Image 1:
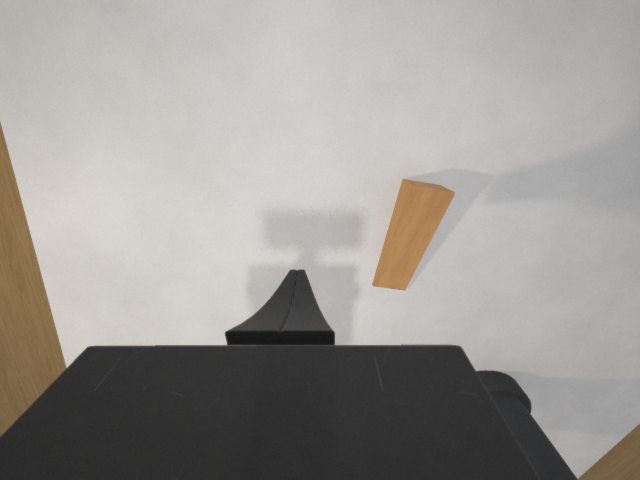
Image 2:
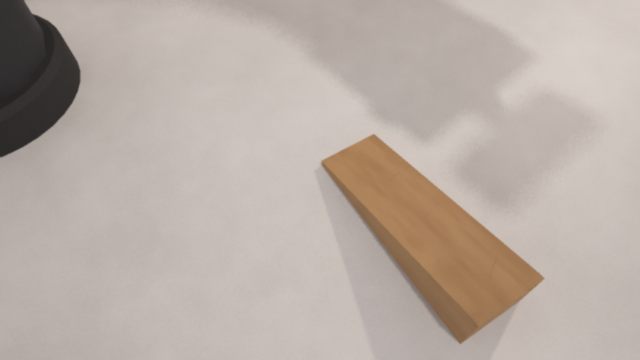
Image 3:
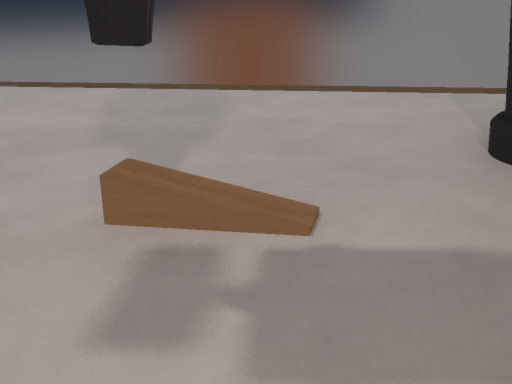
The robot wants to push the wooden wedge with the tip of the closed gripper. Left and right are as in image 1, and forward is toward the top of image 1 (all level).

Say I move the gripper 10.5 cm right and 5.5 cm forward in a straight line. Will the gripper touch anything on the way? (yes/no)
no
